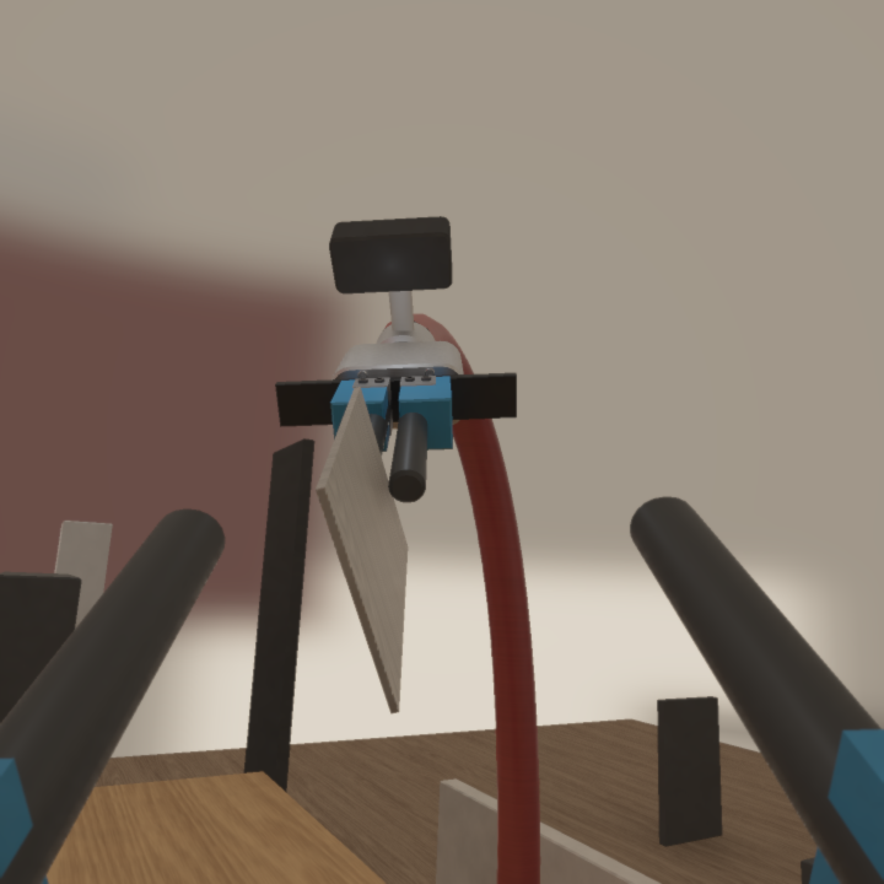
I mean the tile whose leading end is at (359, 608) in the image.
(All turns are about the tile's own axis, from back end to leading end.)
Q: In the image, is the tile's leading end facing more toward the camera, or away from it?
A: toward

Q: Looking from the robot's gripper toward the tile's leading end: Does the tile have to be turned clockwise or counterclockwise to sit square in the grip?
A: counterclockwise

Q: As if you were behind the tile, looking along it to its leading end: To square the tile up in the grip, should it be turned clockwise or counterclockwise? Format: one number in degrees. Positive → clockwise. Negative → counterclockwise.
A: -12

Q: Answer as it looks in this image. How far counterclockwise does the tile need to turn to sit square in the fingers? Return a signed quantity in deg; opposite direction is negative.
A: -12
